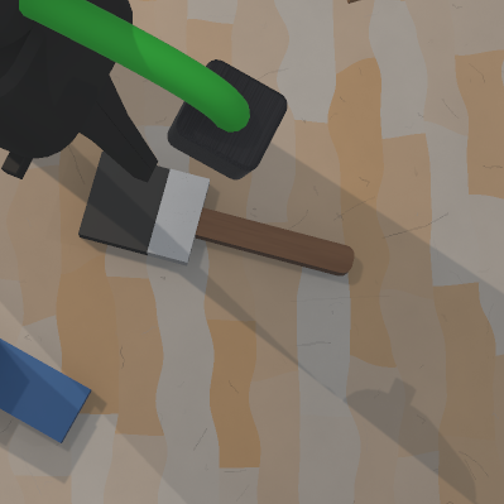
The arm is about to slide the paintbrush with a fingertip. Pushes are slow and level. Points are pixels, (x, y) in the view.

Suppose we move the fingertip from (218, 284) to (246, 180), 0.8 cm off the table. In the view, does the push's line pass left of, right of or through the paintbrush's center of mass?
Right of it

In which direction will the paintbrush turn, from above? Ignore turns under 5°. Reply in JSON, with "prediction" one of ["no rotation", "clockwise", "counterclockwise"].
{"prediction": "counterclockwise"}
